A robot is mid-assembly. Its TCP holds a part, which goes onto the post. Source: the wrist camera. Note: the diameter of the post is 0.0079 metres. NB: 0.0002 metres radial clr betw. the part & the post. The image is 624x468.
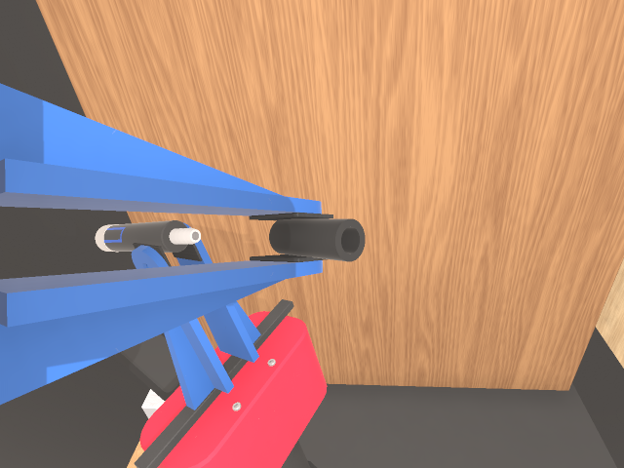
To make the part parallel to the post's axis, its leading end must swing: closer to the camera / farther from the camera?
Closer
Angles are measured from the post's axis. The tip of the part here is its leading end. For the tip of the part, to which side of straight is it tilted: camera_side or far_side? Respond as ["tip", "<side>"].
["tip", "far_side"]
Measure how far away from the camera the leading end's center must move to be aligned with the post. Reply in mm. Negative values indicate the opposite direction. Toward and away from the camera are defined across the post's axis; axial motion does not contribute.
-0.9
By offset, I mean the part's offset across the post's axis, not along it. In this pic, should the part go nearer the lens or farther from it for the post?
Nearer
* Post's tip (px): (195, 235)
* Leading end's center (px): (283, 236)
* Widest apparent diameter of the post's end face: 13 px
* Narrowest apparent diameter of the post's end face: 11 px
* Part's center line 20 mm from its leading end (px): (318, 238)
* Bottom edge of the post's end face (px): (195, 242)
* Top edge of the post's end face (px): (195, 229)
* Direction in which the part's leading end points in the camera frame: [-0.64, -0.03, 0.77]
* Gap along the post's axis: 54.1 mm
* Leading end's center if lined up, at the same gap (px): (281, 233)
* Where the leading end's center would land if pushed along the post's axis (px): (197, 238)
